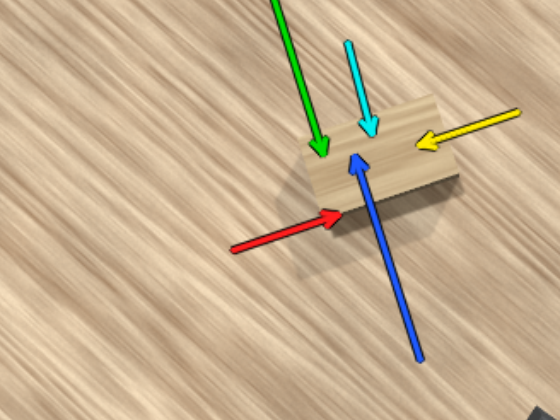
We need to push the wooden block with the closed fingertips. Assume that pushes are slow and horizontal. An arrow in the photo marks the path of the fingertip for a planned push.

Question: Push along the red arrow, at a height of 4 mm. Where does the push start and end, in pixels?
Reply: From [233, 250] to [337, 215]

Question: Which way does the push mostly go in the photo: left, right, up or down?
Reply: right

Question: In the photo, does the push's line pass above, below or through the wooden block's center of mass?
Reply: Below it

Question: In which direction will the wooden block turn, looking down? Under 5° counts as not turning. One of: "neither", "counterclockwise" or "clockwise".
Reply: counterclockwise
